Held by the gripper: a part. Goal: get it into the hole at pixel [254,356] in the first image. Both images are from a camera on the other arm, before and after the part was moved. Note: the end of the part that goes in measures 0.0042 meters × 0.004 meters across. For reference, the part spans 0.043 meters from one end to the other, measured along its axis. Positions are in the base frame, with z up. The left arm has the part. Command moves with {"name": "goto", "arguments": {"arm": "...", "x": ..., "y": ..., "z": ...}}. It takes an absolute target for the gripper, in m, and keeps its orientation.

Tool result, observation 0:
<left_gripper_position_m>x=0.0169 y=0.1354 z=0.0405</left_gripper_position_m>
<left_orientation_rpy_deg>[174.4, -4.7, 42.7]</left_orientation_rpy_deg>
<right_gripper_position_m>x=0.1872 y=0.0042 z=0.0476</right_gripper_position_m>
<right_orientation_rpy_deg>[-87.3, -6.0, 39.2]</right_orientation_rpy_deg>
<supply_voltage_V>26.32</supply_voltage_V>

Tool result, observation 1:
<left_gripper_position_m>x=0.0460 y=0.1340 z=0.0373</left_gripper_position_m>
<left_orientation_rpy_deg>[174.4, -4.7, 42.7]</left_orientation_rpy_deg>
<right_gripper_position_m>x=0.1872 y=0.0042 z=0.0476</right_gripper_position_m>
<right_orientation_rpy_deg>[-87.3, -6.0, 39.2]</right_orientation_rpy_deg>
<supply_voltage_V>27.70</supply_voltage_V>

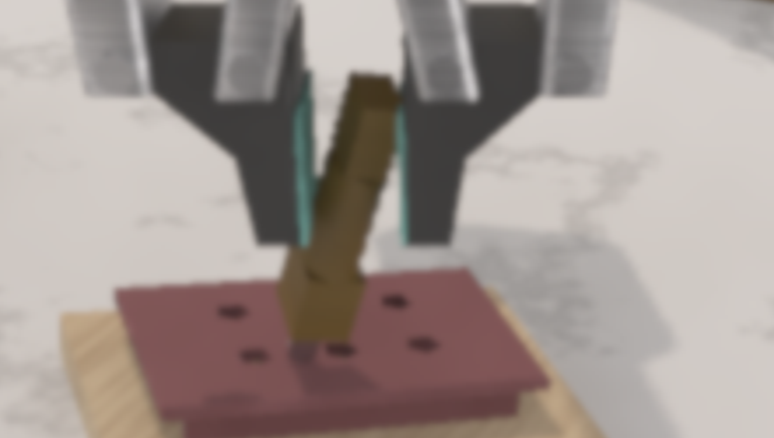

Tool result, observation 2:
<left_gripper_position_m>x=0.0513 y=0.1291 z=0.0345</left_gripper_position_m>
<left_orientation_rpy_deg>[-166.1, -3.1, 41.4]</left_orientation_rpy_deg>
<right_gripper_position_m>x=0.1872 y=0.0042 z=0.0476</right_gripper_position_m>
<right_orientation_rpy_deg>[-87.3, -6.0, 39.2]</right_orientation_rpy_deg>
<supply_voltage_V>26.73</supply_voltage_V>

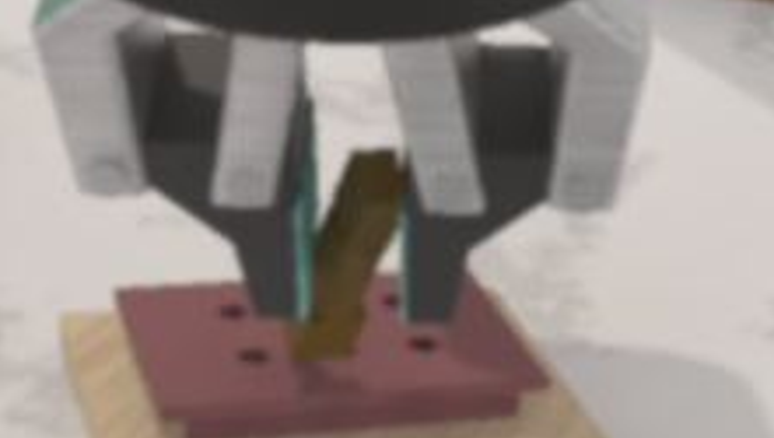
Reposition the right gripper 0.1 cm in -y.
{"name": "goto", "arguments": {"arm": "right", "x": 0.1872, "y": 0.0032, "z": 0.0476}}

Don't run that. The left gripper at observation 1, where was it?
x=0.0460 y=0.1340 z=0.0373
